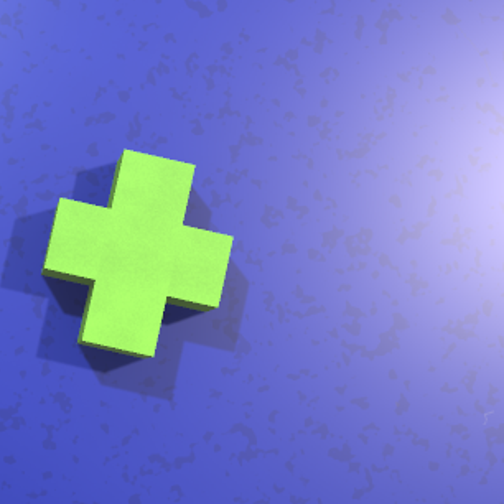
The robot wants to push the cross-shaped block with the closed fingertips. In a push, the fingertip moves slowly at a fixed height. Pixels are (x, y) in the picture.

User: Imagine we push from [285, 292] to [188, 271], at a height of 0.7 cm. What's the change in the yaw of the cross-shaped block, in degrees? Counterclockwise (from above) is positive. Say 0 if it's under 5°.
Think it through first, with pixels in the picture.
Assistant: In the picture, it goes mostly left.
The center of mass is at [134, 256].
The push's line passes through the center of mass.
Pushing left, through the center of mass, slides it with almost no turn.
Answer: 0
